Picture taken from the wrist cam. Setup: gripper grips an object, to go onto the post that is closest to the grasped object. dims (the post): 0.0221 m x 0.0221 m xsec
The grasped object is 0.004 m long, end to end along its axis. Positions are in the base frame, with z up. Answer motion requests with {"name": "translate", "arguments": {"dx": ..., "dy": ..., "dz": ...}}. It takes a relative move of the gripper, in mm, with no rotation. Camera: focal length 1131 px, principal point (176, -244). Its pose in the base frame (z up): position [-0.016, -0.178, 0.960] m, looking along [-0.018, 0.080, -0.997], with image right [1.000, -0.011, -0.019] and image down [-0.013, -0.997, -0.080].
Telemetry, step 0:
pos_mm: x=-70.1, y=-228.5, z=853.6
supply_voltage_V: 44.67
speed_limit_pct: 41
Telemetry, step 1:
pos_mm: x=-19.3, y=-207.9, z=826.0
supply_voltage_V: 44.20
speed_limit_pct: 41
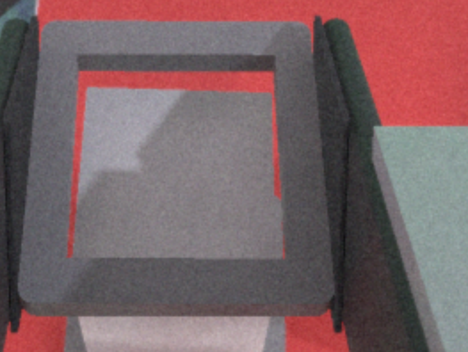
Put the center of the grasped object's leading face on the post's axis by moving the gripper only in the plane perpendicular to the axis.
{"name": "translate", "arguments": {"dx": 0.0, "dy": -0.1, "dz": 0.1}}

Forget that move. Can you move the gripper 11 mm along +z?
{"name": "translate", "arguments": {"dx": 0.0, "dy": 0.0, "dz": 11.0}}

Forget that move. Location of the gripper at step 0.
x=-70.1, y=-228.5, z=853.6
